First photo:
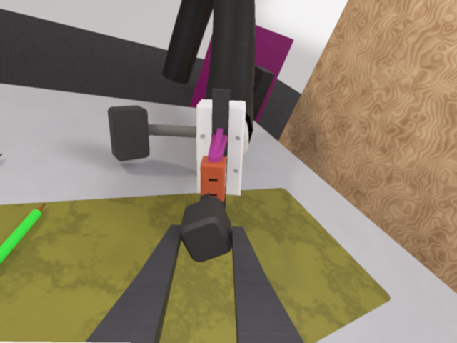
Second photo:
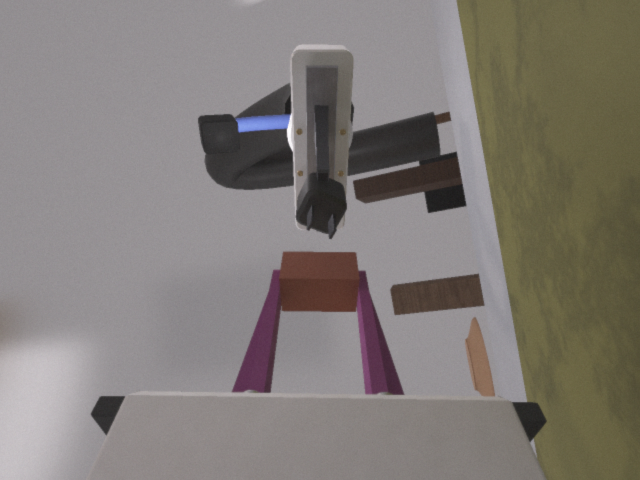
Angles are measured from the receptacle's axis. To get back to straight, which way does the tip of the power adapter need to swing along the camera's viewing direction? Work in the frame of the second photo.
Away from the camera
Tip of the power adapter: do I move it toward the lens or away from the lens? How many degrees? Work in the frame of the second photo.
Away from the lens, 4°
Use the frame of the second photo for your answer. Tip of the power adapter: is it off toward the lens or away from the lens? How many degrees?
Toward the lens, 4°
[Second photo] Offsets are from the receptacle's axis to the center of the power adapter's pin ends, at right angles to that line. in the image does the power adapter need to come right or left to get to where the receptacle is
right
